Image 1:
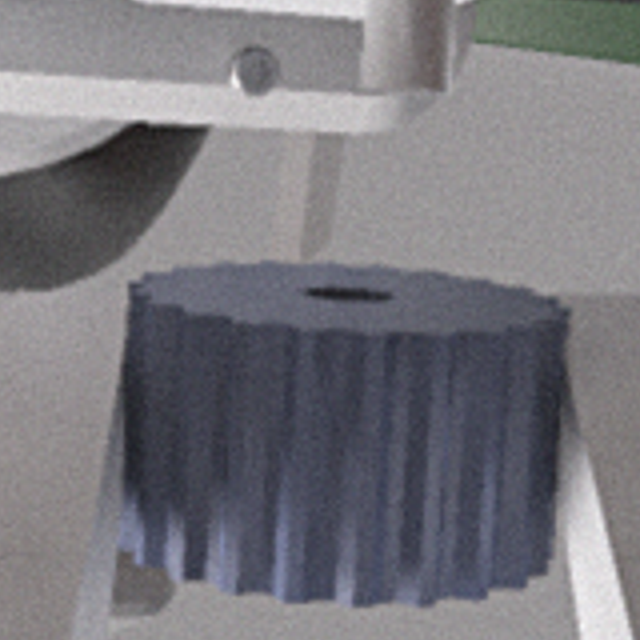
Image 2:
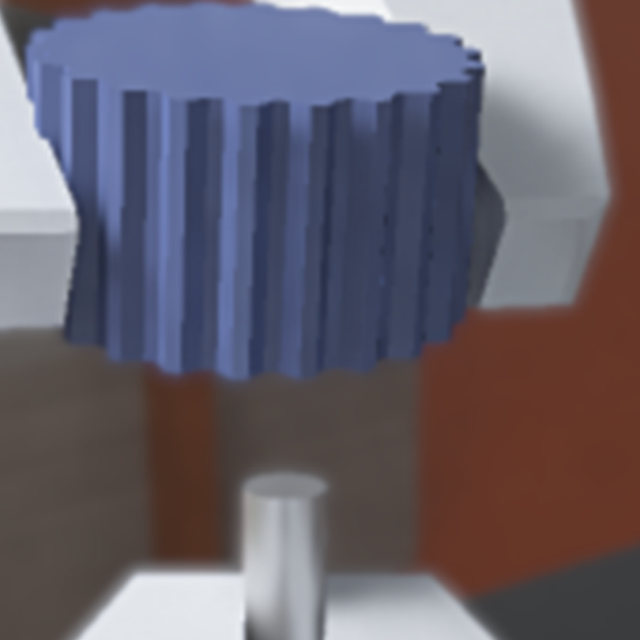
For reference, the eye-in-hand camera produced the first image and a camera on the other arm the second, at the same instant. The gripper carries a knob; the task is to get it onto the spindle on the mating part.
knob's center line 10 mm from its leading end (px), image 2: [252, 148]
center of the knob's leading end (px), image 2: [247, 301]
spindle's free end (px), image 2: [284, 485]
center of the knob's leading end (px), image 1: [349, 294]
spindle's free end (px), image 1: [406, 91]
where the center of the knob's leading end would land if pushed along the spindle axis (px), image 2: [247, 493]
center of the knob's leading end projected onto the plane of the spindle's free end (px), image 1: [359, 89]
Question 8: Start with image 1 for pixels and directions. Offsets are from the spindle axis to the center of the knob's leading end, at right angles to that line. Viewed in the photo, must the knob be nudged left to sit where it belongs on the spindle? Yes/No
No
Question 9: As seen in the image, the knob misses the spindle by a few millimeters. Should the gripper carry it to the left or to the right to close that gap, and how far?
To the right, 2.9 mm
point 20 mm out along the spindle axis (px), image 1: [389, 408]
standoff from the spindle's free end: 13.0 mm
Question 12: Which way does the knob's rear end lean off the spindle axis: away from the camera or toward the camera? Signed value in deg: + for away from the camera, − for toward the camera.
+6
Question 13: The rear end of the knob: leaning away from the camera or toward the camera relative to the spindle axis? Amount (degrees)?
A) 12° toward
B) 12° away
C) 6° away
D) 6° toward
C
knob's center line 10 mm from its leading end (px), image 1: [340, 449]
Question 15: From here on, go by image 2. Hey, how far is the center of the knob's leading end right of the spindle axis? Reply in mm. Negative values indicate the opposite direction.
-2.5
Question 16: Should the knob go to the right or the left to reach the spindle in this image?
The right
